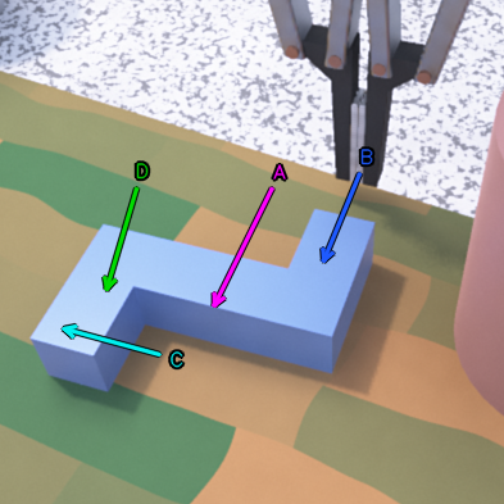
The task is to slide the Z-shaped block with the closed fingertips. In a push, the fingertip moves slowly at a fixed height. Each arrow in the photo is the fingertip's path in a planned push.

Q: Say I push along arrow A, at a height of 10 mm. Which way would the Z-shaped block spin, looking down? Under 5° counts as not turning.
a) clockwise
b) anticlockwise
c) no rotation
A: c
